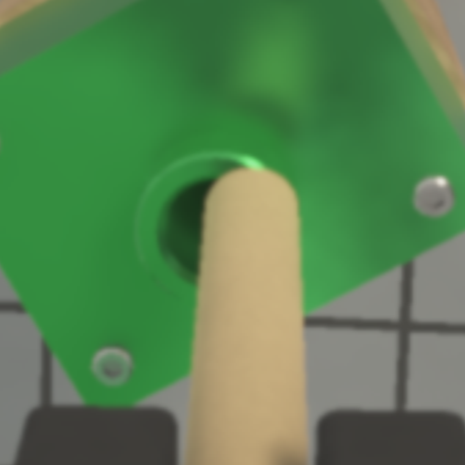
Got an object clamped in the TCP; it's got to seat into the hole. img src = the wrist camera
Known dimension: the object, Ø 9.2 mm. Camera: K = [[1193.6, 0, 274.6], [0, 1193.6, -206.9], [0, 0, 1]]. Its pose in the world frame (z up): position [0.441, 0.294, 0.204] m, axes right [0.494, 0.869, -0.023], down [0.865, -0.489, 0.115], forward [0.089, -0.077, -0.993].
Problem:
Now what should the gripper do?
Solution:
Tilt the object's tail end 2° left and 6° to the near side, pivoting on its tip. Move the object 3.3 mm left and 5.2 mm to the far side. Then slide it straight in.
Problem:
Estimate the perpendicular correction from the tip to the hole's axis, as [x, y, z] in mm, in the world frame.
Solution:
[2.2, -5.8, 0.0]
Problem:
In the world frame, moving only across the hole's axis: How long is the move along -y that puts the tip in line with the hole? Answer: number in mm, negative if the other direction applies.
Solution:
5.8
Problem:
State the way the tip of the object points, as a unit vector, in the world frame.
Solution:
[-0.11, 0.03, -0.99]
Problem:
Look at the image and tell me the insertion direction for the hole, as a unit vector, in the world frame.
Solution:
[0.00, 0.00, -1.00]
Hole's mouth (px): (216,232)
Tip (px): (251,209)
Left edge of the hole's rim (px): (163,226)
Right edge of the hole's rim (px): (269,239)
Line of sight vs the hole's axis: 27°
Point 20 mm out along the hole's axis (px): (200,342)
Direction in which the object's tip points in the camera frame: [-0.01, -0.23, 0.97]
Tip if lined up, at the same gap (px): (213,254)
